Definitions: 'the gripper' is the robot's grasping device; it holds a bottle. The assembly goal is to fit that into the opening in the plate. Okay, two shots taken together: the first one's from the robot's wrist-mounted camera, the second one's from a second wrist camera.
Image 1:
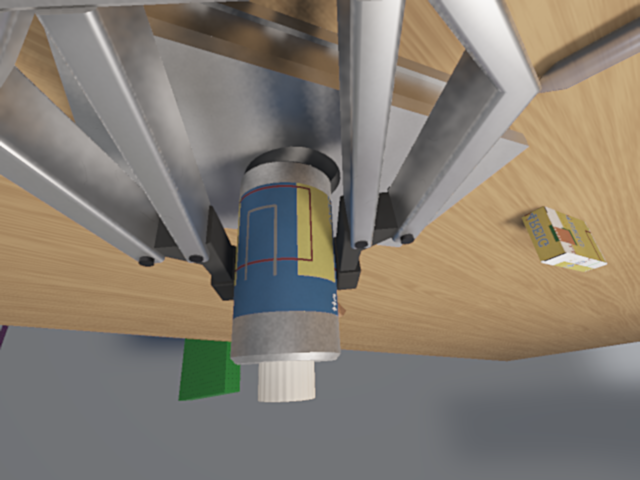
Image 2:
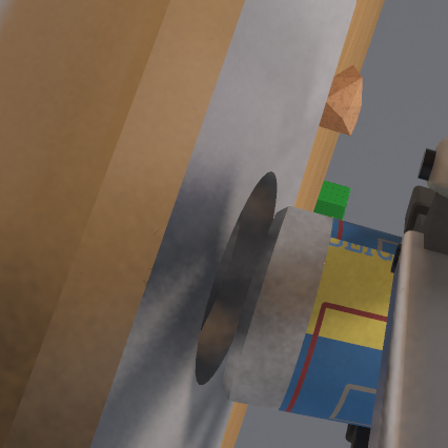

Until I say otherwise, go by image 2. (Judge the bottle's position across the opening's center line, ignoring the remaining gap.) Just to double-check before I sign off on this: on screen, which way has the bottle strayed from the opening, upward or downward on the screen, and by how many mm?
Downward, 3.7 mm
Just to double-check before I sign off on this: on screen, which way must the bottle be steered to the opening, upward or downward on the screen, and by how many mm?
Upward, 3.7 mm
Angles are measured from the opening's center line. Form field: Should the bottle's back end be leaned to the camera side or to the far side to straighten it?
The back end should be leaned 6° to the camera side.
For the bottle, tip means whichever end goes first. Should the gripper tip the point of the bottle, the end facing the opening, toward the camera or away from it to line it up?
Away from it
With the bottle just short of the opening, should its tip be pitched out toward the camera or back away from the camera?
Back away from the camera
